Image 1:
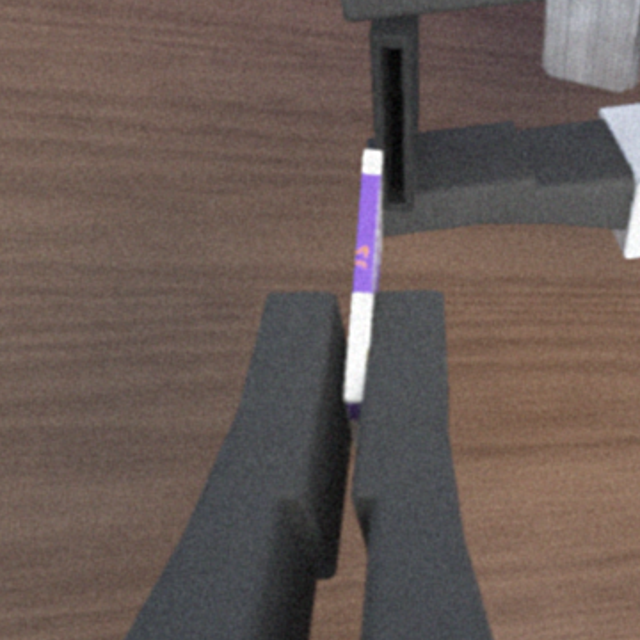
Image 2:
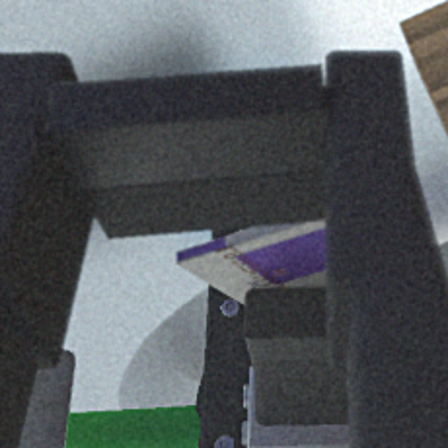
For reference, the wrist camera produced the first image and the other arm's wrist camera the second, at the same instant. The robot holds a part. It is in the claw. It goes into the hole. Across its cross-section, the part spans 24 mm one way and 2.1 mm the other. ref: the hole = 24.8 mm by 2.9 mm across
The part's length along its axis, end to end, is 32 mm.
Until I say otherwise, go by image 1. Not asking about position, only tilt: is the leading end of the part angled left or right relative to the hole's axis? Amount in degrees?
left, 2 degrees

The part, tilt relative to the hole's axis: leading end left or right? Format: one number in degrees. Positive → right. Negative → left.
-2

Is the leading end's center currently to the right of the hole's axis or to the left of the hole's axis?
left

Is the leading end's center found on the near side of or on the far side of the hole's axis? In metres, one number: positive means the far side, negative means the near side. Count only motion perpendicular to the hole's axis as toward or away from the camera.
+0.0032

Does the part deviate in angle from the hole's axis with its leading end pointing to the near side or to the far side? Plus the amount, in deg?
near side, 21 degrees

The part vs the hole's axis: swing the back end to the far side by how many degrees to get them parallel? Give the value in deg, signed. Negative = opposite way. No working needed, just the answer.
-21

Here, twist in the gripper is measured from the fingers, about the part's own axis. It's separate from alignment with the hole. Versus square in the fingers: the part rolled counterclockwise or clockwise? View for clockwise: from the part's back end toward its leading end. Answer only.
clockwise

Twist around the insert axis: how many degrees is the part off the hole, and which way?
4°, clockwise

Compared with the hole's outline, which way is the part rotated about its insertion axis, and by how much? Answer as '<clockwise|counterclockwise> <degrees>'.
clockwise 4
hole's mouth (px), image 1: (393, 134)
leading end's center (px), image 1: (373, 204)
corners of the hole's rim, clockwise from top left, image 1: (380, 47), (402, 49), (404, 205), (386, 204)
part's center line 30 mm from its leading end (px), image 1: (359, 412)
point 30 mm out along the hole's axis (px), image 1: (379, 269)
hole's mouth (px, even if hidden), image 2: (216, 210)
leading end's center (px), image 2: (245, 235)
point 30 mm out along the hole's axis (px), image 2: (236, 288)
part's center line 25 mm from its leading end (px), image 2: (307, 283)
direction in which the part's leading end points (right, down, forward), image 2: [-0.36, -0.45, -0.82]
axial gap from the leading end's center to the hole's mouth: 0.0132 m
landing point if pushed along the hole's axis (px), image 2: (238, 195)
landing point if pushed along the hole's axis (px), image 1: (380, 151)
